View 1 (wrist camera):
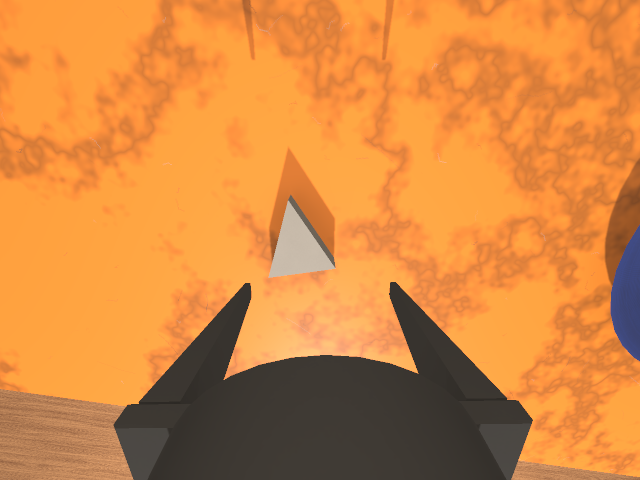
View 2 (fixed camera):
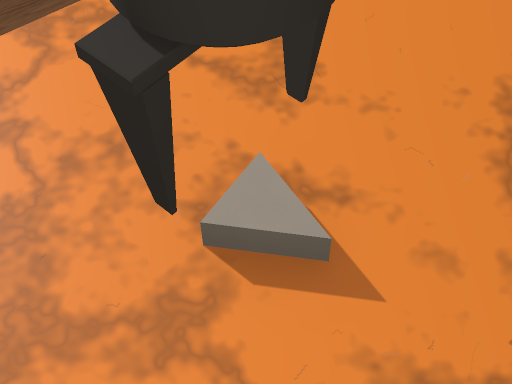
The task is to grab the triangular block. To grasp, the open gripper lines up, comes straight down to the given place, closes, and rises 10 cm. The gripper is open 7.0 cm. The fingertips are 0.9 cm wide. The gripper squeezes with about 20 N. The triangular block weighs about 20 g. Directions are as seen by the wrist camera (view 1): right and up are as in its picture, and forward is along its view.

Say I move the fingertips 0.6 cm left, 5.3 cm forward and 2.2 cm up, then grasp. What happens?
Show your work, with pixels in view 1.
Open fingertips: (261, 244) and (361, 243)
Their height above the table: 1.0 cm
Way in: clear.
The fingers overlap it by 0.9 cm from their tips.
Width at the pads: 3.4 cm
Once gripped, the pads press on it about 25° from head-on.
Weight: about 20 g
Center of mass: (298, 245), 0.2 cm horizontally from the middle of where it's gripped
The pads can hold that.
Answer: It's held firmly, and lifts cleanly.

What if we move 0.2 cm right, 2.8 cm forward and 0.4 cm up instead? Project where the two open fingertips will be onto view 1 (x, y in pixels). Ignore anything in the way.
(266, 274) and (381, 273)

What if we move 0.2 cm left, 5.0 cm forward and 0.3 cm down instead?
(266, 280) and (368, 279)

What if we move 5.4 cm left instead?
(143, 289) and (282, 288)

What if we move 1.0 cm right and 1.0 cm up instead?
(271, 268) and (410, 267)
